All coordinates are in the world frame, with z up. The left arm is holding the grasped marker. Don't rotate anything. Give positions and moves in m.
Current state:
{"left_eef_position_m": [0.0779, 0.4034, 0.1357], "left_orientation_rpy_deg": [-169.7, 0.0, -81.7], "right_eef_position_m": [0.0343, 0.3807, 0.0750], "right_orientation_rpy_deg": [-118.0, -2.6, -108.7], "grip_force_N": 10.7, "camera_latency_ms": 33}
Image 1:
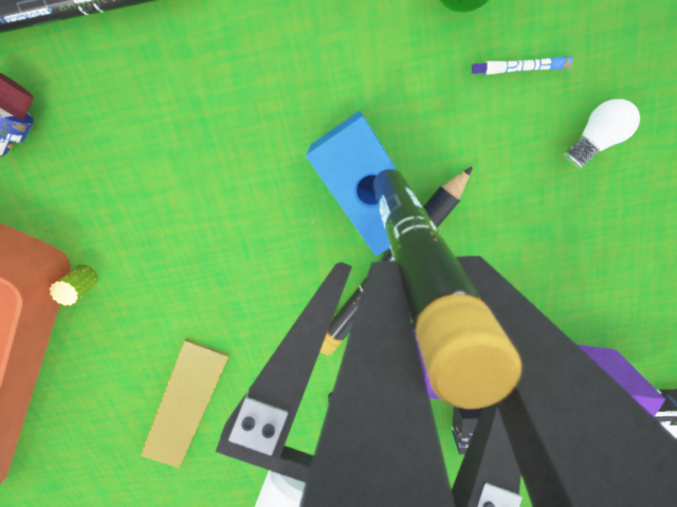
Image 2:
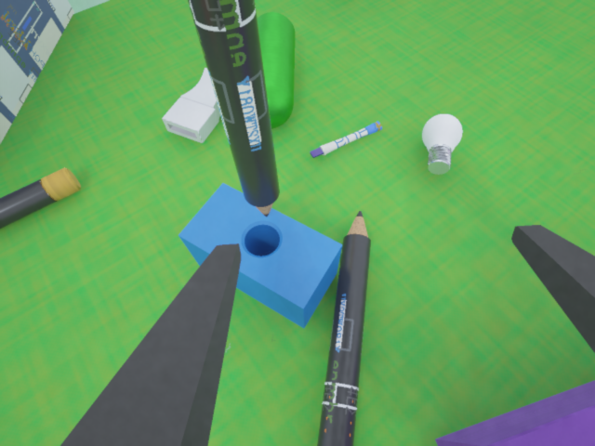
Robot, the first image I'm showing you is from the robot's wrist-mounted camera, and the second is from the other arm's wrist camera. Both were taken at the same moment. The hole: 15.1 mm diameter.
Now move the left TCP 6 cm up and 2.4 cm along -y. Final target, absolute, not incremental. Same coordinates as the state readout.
[0.0779, 0.3794, 0.1957]
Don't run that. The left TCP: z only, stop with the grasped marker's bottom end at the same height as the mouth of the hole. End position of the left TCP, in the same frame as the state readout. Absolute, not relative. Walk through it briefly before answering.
Now at [0.0779, 0.4034, 0.1357]
Move by [0.0000, 0.0000, -0.0032]
x: 0.0779 + 0.0000 = 0.0779
y: 0.4034 + 0.0000 = 0.4034
z: 0.1357 - 0.0032 = 0.1325
=> [0.0779, 0.4034, 0.1325]
